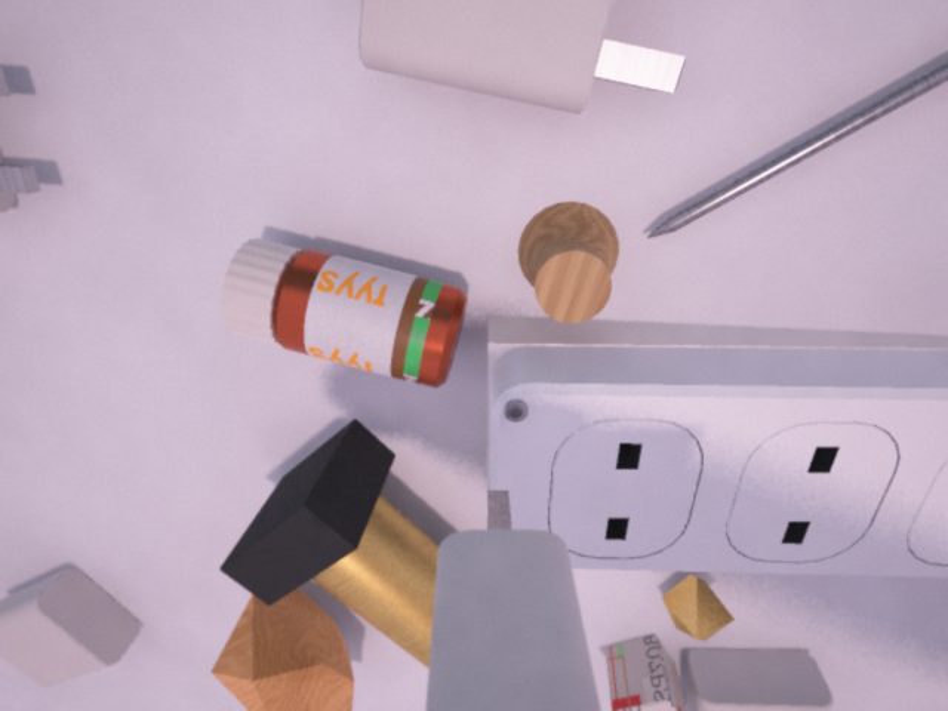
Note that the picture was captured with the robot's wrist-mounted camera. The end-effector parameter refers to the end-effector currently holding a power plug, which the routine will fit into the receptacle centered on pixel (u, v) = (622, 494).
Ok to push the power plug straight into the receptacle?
Not yet. Move the power plug 29 mm right and 9 mm to the far side. Then slide it straight in.
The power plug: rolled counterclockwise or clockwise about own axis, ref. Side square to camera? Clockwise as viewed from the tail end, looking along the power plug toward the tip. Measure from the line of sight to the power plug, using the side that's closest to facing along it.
Clockwise
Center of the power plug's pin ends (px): (496, 542)
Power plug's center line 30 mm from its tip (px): (504, 696)
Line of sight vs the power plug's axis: 47 deg
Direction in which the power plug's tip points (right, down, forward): [0.00, -0.45, 0.89]
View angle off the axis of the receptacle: 44 deg
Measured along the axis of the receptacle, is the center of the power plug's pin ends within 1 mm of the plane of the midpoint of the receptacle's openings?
No
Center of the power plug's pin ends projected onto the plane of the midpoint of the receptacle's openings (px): (495, 483)
